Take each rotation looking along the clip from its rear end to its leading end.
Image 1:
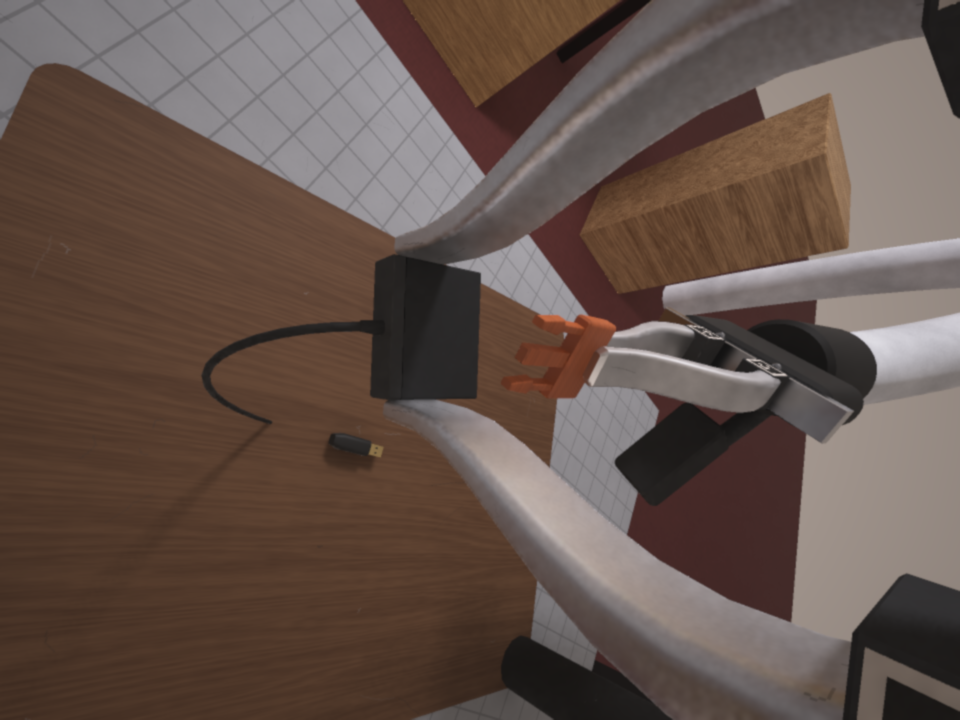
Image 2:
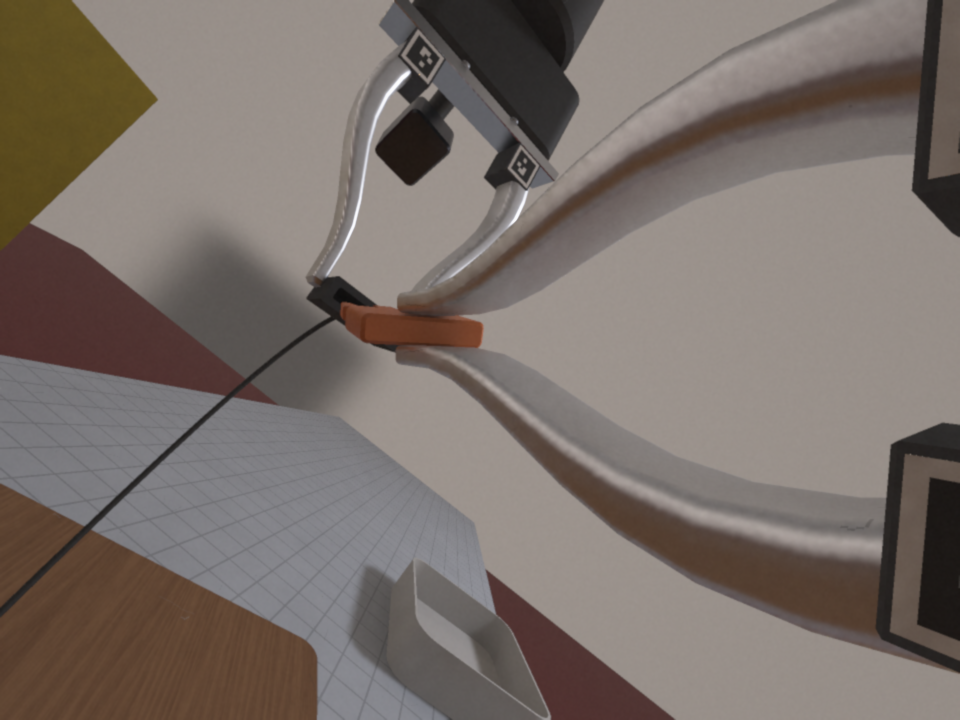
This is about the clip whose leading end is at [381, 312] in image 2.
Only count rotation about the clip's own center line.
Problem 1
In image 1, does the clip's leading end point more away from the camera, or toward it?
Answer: Toward
